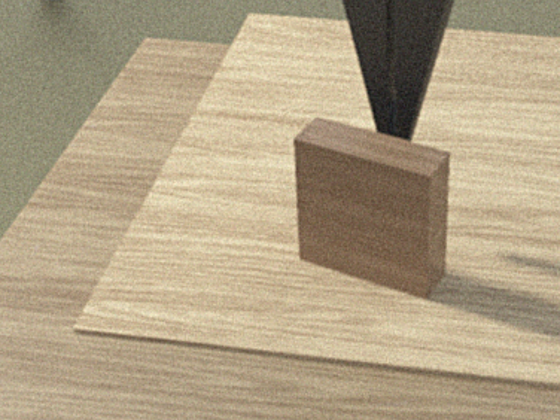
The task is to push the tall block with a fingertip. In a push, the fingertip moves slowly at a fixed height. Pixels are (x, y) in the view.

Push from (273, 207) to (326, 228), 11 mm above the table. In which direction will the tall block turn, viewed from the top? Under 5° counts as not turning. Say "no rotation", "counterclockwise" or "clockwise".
no rotation
